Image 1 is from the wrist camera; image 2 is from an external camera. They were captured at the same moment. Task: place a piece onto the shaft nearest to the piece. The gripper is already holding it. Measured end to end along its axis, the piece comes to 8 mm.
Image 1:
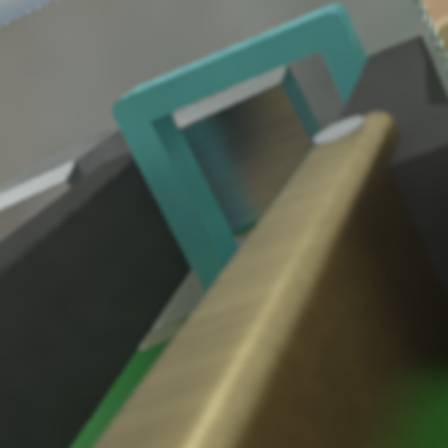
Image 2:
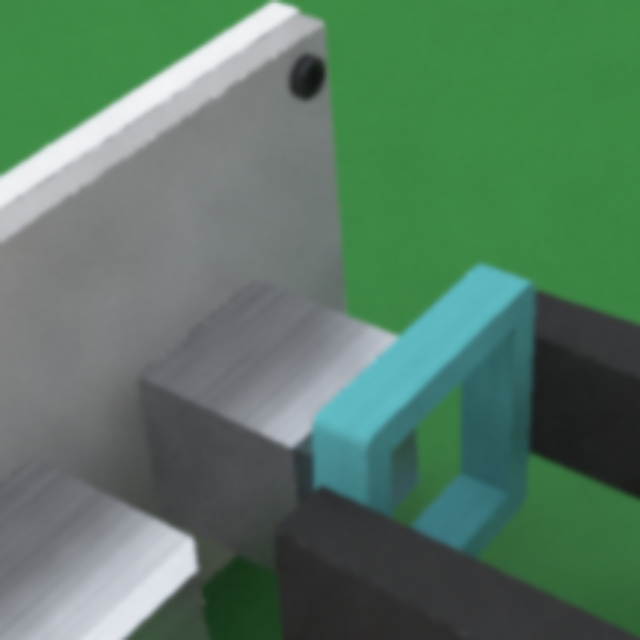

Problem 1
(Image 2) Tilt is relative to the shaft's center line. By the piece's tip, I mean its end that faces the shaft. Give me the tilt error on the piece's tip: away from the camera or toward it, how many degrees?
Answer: Toward the camera, 2°
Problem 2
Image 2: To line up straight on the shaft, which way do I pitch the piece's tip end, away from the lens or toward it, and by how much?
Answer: Away from the lens, 2°
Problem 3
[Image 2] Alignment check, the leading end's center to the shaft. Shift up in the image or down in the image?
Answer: down
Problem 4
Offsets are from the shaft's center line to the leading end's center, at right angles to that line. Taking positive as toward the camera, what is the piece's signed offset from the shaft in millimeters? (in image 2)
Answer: -4.0 mm
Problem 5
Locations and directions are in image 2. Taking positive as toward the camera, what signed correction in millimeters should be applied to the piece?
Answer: +4.0 mm
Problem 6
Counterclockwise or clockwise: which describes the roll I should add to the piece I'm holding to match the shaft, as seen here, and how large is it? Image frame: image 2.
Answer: Counterclockwise, 2°.
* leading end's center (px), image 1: (283, 151)
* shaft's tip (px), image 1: (254, 159)
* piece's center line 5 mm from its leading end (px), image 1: (277, 162)
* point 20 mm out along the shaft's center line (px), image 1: (216, 211)
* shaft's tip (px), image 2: (370, 470)
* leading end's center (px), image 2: (402, 452)
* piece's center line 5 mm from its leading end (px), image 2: (435, 466)
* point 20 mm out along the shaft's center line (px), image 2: (503, 532)
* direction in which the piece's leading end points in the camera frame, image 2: [-0.83, -0.30, 0.47]
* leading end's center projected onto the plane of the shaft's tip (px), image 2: (396, 449)
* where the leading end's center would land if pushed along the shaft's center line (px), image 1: (284, 149)
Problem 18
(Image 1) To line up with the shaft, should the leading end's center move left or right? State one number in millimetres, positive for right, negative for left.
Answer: -5.2
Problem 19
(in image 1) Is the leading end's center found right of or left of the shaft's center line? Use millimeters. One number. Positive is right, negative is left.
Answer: 5.2
